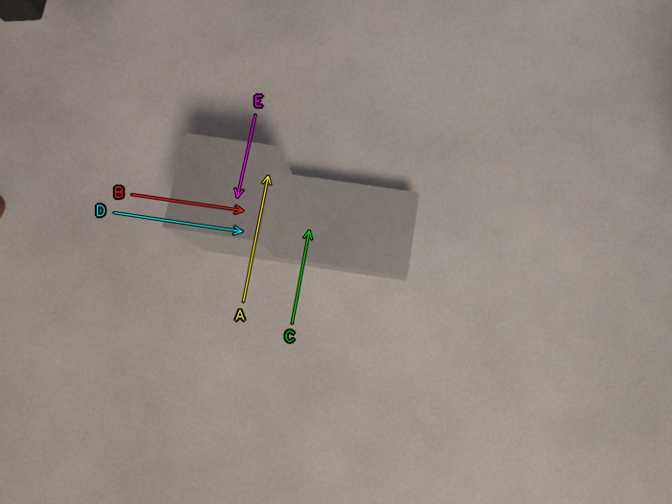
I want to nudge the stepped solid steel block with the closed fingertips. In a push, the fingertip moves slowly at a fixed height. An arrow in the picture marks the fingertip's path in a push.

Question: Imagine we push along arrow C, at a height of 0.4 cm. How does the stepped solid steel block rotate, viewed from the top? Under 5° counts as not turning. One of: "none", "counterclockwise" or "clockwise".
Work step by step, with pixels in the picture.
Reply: The push goes from (291, 323) to (309, 230).
In the picture, it goes mostly up.
The center of mass is at (275, 211). Projected to the push's height, it's at (281, 218).
The push's line passes right of the center of mass.
Pushing up, right of the center of mass, turns it counterclockwise.
Answer: counterclockwise
